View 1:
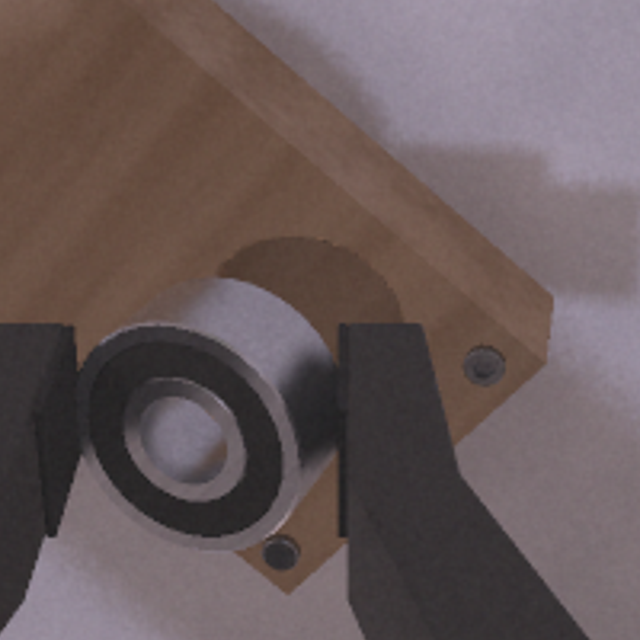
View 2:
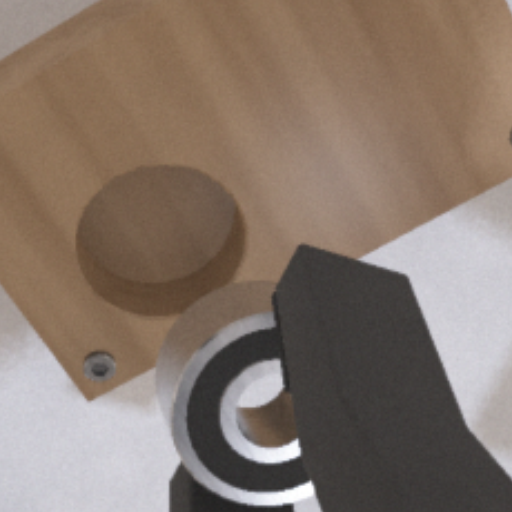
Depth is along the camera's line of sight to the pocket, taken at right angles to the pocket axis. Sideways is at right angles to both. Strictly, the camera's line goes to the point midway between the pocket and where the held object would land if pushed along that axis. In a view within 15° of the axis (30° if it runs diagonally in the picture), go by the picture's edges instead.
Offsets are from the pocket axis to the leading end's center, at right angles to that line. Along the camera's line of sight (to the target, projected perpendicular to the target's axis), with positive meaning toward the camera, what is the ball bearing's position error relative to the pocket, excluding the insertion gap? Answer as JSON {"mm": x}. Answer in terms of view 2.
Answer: {"mm": -4.8}
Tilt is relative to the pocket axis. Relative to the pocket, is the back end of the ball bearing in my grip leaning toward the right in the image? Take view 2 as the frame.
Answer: Yes
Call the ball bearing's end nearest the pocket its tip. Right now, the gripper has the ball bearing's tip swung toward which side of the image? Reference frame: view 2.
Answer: Left
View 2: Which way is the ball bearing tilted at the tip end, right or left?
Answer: Left
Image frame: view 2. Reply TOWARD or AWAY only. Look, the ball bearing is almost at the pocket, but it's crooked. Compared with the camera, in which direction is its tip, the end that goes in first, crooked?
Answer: AWAY
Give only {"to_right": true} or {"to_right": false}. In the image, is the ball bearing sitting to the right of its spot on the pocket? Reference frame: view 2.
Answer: {"to_right": true}
